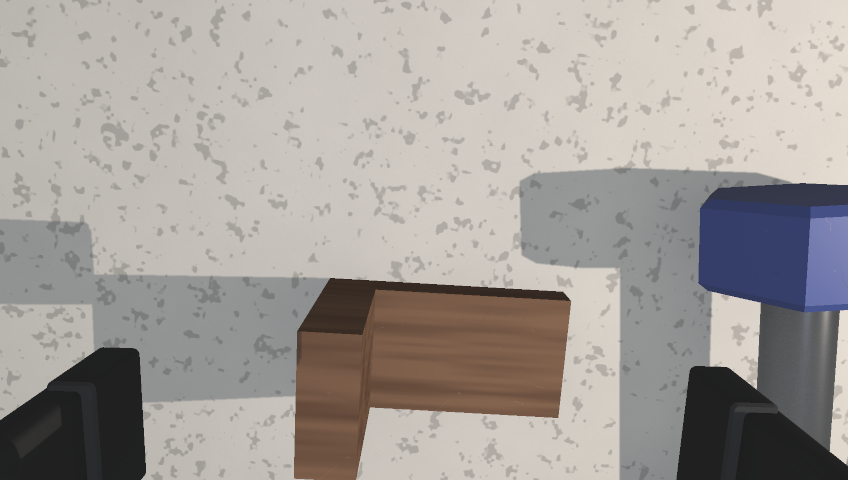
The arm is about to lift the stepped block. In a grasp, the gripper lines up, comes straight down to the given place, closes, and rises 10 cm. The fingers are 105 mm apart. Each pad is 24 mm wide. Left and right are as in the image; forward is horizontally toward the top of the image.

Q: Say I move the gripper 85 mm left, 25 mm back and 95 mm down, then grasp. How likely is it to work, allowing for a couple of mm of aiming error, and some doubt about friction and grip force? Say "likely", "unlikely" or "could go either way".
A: unlikely
